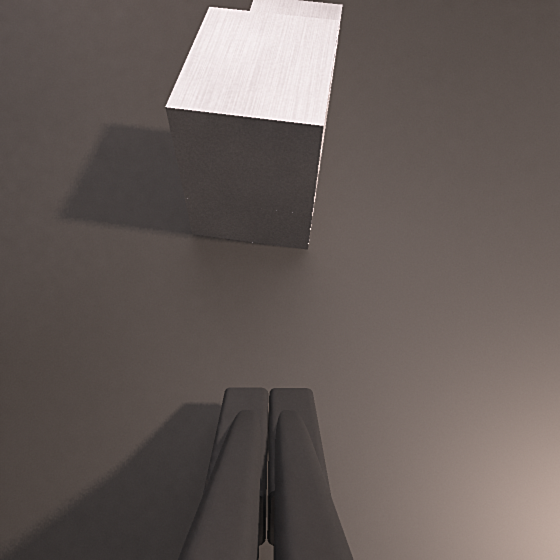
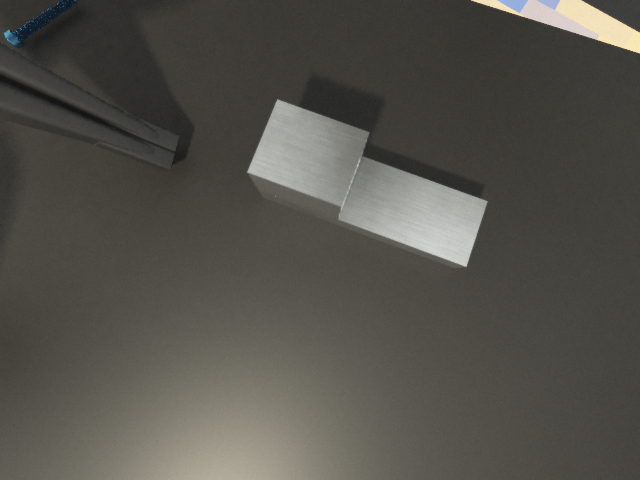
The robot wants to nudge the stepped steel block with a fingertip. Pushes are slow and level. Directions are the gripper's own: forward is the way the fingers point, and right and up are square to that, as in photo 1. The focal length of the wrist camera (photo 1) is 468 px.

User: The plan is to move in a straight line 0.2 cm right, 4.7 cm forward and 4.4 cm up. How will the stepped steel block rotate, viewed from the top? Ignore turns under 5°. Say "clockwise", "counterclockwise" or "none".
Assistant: none
